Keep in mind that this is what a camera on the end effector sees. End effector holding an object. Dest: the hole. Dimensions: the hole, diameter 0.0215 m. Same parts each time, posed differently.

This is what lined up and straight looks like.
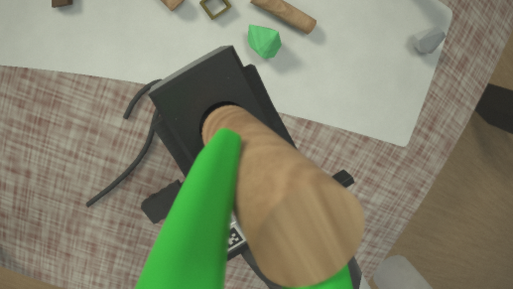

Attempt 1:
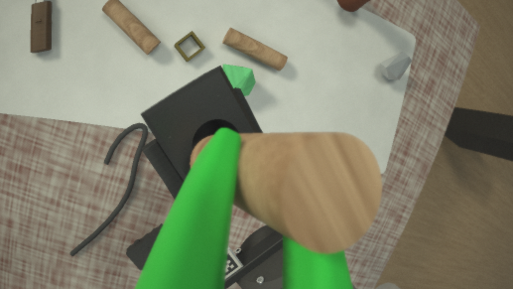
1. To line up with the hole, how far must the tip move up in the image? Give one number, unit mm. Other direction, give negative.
5.2
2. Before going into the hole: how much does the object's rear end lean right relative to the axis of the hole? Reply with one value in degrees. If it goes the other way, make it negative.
1.7
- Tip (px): [217, 162]
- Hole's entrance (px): [217, 144]
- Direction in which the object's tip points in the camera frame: [-0.46, -0.17, 0.87]

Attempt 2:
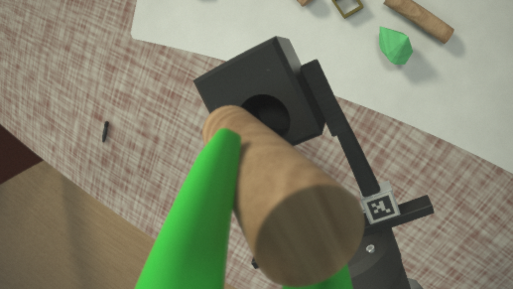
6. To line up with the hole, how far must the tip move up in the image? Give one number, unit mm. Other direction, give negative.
3.1
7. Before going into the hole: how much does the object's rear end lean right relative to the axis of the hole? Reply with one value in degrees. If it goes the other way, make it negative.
29.5
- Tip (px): [229, 132]
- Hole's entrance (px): [263, 121]
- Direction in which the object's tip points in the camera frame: [-0.34, -0.41, 0.84]

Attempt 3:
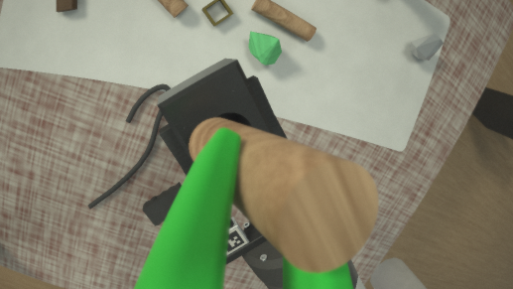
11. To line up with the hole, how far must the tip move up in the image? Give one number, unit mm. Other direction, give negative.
-2.0
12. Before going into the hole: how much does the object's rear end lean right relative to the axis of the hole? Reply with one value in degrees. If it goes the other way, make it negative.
6.8
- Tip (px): [216, 145]
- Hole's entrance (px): [229, 136]
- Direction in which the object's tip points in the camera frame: [-0.45, -0.31, 0.84]

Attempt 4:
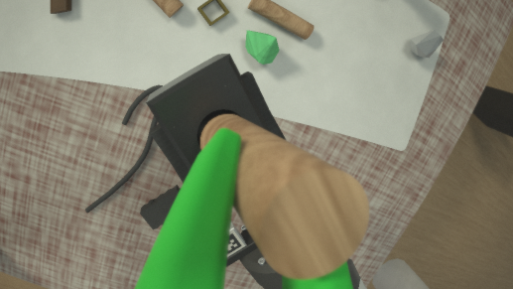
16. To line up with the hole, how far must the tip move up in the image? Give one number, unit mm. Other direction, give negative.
0.0
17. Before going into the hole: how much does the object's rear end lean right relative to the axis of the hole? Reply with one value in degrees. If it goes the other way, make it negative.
1.2
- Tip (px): [227, 141]
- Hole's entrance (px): [222, 134]
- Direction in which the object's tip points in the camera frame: [-0.37, -0.34, 0.86]

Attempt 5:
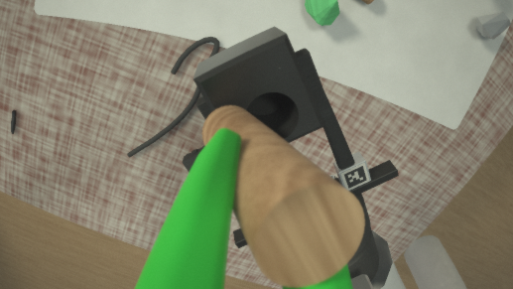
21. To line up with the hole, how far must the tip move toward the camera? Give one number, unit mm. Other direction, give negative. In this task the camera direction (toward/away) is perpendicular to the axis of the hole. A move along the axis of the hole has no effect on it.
0.1
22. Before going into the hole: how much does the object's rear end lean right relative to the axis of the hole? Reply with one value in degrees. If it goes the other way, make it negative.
10.9
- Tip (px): [229, 132]
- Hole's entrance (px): [272, 118]
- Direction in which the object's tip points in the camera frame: [-0.34, -0.41, 0.84]

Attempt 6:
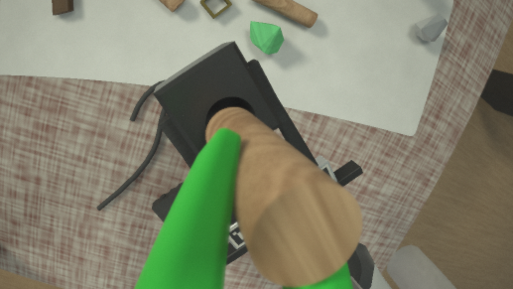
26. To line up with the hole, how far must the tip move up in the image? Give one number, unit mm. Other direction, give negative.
2.4
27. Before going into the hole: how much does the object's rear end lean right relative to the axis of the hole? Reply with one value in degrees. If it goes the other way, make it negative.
-0.9
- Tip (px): [233, 134]
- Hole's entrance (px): [231, 122]
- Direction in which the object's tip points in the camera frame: [-0.32, -0.40, 0.86]

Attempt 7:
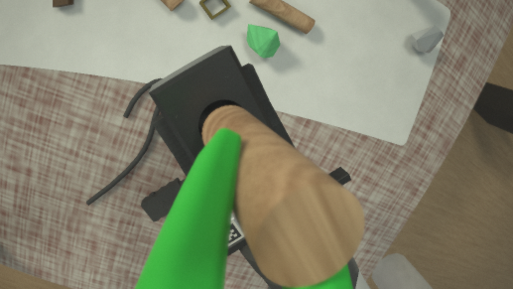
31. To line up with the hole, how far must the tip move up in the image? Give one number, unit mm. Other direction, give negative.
0.0
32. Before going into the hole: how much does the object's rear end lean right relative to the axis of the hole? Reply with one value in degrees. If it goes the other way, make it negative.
0.0
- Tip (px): [229, 132]
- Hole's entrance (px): [223, 124]
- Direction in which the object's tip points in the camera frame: [-0.34, -0.41, 0.84]
